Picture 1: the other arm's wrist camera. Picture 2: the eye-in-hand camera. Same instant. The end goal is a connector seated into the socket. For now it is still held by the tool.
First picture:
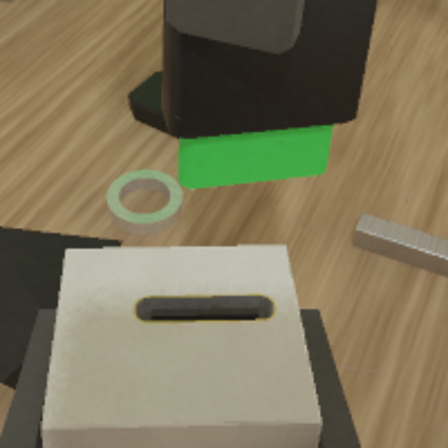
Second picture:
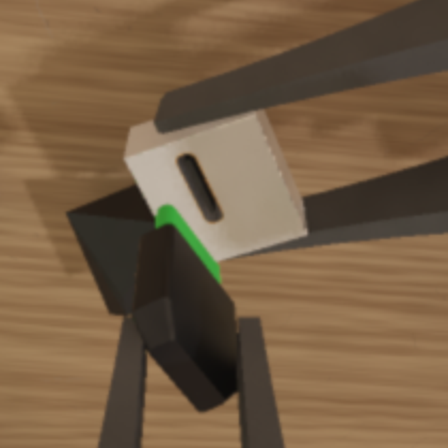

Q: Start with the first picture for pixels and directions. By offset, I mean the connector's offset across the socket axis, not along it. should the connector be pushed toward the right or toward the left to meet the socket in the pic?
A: toward the left

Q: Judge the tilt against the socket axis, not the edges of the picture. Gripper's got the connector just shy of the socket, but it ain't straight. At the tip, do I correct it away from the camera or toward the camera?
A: Toward

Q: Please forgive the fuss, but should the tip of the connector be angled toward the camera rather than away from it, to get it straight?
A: Yes

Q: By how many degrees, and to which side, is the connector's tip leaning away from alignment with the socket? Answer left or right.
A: 2 degrees, left

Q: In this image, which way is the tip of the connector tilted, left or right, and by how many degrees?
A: Left, 2 degrees

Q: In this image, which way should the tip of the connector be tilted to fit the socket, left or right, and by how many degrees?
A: Right, 2 degrees

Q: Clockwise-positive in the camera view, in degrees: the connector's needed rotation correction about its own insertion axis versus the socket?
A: 9°

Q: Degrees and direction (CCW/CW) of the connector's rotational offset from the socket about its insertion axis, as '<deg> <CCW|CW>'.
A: 9 CCW

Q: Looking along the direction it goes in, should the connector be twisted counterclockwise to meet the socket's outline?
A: No.

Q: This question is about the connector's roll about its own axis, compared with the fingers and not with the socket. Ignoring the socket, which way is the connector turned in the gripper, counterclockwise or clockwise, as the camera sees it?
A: It's turned counterclockwise in the gripper.

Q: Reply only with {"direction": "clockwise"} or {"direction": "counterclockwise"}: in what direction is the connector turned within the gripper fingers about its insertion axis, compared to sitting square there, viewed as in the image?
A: {"direction": "counterclockwise"}

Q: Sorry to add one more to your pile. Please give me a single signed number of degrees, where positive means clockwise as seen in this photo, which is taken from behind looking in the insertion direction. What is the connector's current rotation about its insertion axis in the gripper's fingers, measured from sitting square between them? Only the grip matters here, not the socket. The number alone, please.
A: -32
